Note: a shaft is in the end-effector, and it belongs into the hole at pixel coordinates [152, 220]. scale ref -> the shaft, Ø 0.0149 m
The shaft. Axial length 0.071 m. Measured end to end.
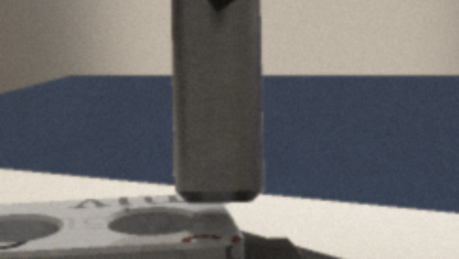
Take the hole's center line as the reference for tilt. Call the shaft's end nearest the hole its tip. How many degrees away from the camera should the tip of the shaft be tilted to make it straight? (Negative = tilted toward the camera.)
13°
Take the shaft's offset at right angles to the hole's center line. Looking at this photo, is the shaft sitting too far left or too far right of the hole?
It's sitting too far right.
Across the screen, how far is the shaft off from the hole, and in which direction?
11.2 mm to the right
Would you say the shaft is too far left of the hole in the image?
No
